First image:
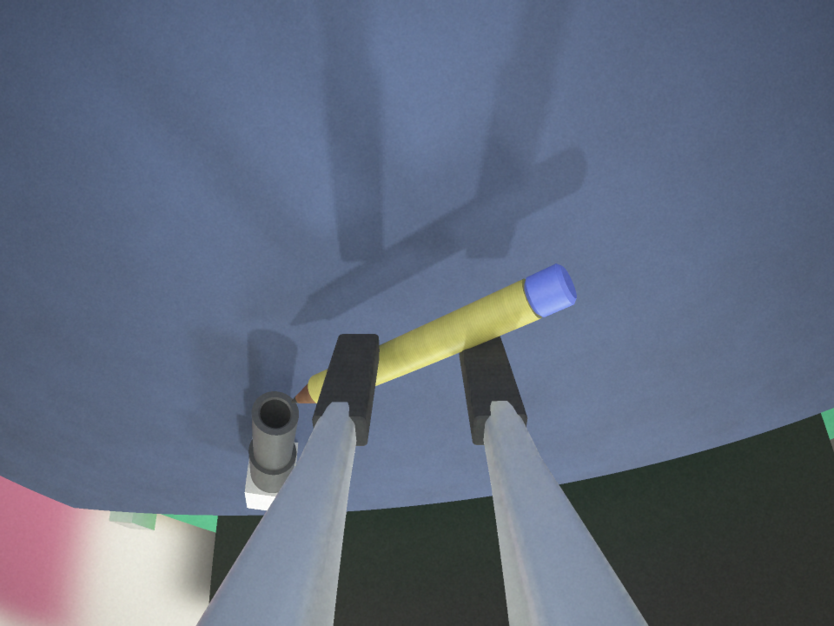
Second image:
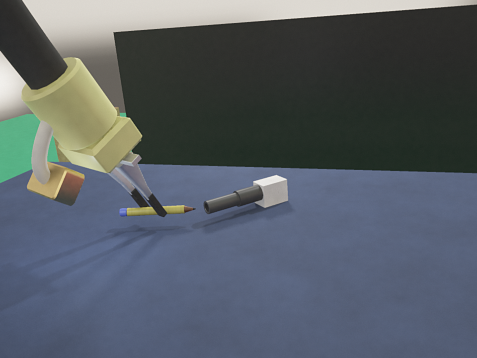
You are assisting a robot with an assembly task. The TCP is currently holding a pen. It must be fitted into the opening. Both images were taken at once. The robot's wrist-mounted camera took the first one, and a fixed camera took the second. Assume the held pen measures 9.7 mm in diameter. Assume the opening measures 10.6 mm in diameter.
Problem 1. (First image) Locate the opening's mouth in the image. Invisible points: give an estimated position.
(275, 412)

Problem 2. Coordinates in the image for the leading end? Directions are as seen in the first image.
(292, 401)

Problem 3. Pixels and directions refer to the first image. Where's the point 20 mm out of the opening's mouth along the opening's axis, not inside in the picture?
(277, 387)

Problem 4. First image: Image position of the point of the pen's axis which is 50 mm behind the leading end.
(416, 349)

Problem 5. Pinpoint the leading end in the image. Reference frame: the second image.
(195, 208)

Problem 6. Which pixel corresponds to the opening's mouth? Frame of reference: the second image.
(206, 207)

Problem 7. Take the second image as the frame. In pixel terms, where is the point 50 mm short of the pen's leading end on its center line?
(154, 210)

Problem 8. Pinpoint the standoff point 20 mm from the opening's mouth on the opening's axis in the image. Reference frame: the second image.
(191, 212)

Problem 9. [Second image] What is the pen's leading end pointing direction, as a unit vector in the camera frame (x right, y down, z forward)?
[1.00, -0.05, -0.08]

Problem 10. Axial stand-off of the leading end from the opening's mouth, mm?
11.8 mm

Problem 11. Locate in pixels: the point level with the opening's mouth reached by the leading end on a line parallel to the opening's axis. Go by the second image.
(204, 206)

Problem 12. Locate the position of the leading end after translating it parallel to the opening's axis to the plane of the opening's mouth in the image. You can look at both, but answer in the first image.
(290, 415)

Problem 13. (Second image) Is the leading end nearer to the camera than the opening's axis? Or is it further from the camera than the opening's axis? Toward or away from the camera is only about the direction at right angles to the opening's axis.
further

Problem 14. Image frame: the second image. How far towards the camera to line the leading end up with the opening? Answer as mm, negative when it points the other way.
4.6

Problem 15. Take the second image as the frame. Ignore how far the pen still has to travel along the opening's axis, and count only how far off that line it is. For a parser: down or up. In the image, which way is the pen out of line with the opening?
up

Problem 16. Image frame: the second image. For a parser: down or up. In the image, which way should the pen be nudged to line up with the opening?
down

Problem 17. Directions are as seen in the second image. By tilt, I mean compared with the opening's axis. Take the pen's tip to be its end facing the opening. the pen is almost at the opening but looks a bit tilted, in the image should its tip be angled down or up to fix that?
its tip should be angled up.

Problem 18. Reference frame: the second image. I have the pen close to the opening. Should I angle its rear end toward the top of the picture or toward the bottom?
Bottom

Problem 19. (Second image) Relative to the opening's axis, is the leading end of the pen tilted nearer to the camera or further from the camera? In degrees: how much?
nearer, 32 degrees

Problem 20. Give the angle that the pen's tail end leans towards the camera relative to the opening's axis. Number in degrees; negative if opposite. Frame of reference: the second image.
-32

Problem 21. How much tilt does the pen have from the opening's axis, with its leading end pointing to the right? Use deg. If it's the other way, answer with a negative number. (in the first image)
-35

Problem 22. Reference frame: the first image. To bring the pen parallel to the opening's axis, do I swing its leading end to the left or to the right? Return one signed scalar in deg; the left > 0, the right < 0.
-35
